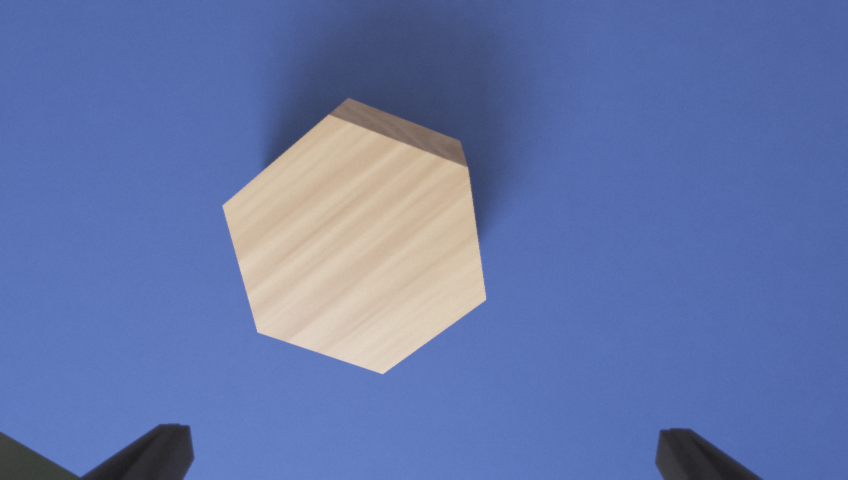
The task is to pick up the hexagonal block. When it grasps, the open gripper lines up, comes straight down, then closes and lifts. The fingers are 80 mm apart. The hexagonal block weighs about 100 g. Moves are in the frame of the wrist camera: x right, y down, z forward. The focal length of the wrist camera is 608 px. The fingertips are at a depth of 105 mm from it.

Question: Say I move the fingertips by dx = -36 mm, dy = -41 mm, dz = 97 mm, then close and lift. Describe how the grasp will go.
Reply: A finger hits the hexagonal block on the way in.

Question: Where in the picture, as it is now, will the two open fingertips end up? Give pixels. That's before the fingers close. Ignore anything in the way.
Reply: (194, 221) and (435, 223)

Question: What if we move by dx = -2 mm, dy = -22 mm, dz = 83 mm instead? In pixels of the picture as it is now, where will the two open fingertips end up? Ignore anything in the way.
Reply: (288, 281) and (546, 283)

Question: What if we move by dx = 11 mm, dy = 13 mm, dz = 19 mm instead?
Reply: (283, 474) and (675, 477)
